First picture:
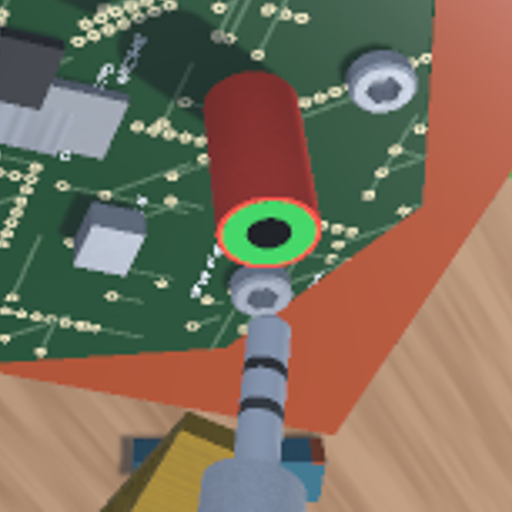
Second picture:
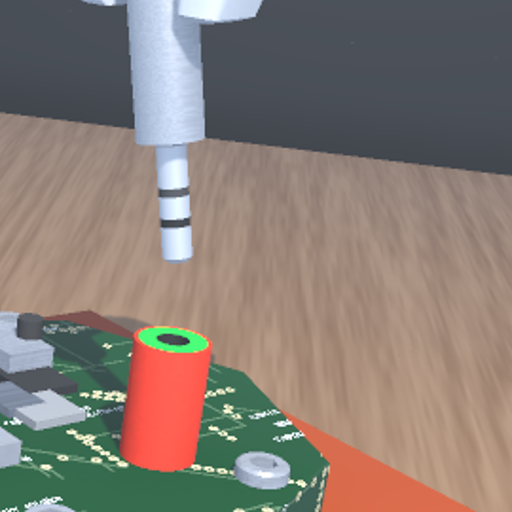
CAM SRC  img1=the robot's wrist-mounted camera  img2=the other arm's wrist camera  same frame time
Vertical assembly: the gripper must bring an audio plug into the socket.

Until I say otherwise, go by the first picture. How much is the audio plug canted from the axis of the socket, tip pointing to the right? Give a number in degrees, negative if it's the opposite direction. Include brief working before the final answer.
Tip at (270, 323)
10 mm back along its center line: (258, 437)
If it were straight, that would be at (285, 437)
The difference has a component of 26.5 px to the left
At about 13.06 px/mm, that's 26.5 / 13.06 = 2.0 mm
Its tail end leans asin(2.0 / 10) = 12° that way, so its tip points to the right
Answer: +12
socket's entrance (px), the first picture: (269, 233)
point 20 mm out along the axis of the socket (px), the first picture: (300, 447)
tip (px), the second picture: (177, 261)
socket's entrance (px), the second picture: (173, 339)
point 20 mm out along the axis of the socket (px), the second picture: (196, 174)
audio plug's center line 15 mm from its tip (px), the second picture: (170, 131)
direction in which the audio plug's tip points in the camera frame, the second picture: [0.09, 0.95, 0.30]
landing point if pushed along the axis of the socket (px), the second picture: (167, 336)
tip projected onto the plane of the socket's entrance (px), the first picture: (257, 230)
